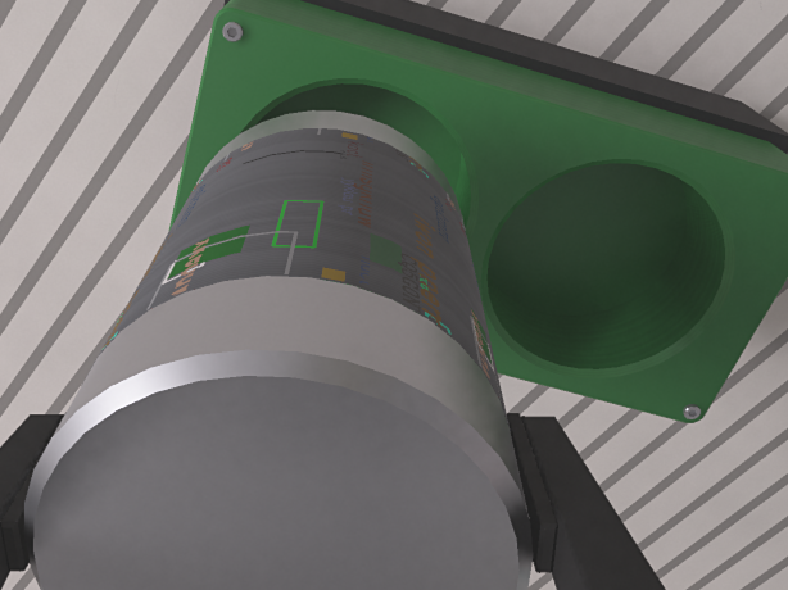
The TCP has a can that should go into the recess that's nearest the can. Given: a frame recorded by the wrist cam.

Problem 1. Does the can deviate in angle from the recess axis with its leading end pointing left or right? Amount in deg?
0 degrees
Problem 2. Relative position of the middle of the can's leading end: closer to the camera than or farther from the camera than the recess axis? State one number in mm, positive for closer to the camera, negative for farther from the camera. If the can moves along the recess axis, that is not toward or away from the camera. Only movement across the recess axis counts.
5.0
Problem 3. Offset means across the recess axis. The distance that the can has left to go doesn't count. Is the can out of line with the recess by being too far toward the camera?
Yes
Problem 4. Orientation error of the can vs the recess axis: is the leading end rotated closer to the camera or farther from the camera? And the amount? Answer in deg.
0 degrees
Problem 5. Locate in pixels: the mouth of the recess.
[349, 204]
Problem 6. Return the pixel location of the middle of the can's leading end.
[325, 240]
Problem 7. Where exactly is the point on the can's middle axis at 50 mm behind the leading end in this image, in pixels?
[306, 368]
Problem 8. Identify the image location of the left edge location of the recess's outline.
[229, 189]
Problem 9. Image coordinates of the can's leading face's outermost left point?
[196, 225]
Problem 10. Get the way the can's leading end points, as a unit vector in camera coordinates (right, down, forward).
[0.03, -0.41, 0.91]
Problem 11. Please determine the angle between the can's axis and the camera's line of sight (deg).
27 degrees
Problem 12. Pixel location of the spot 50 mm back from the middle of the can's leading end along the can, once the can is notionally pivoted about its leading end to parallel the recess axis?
[306, 368]
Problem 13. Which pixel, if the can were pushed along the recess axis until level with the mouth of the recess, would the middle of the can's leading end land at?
[333, 185]
